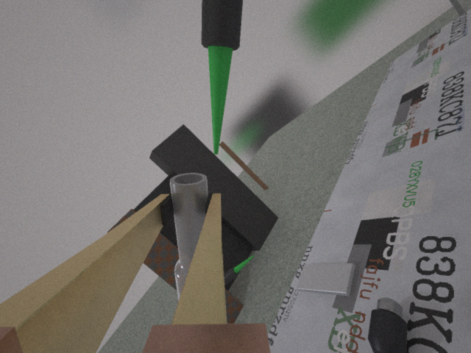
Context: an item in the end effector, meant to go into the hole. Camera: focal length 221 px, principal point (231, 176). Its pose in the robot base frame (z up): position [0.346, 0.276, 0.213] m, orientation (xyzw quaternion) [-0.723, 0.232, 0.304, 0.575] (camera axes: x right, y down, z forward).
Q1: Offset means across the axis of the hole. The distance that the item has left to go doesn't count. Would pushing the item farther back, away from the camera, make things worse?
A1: Yes

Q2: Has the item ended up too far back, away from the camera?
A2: Yes

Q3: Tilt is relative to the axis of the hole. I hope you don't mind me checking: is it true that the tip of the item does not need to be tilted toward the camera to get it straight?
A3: No

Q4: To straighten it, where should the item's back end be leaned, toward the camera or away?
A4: It should be leaned away from the camera.

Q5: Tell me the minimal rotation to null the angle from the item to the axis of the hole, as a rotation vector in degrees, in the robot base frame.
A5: [-3, -5, 2]

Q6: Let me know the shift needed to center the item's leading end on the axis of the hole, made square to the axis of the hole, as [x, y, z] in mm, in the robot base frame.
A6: [-11.3, -5.2, 10.0]

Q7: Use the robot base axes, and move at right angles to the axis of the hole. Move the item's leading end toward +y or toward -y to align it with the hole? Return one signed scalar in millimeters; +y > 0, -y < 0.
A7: -5.2
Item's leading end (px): (215, 153)
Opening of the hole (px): (188, 178)
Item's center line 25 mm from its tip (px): (217, 105)
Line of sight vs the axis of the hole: 71°
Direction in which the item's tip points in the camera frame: [-0.07, 0.92, 0.39]

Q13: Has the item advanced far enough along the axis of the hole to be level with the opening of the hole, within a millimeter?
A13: No
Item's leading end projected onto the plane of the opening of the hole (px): (216, 175)
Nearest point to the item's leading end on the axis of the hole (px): (186, 156)
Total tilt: 6°
